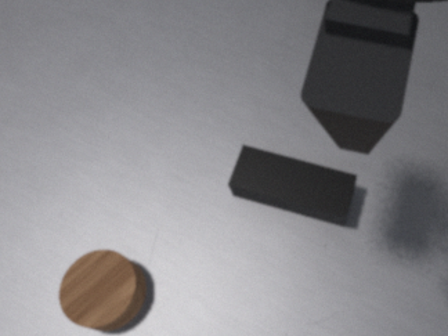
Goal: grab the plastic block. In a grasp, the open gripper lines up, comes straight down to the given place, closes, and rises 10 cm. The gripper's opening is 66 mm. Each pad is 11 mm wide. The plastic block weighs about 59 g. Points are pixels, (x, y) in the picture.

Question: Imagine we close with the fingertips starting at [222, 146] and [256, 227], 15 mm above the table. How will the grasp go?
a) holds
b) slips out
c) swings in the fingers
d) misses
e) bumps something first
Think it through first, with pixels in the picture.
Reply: Way in: clear.
The fingers overlap it by 11 mm from their tips.
They meet a corner or a slope.
That's too steep for friction to hold.
Answer: b
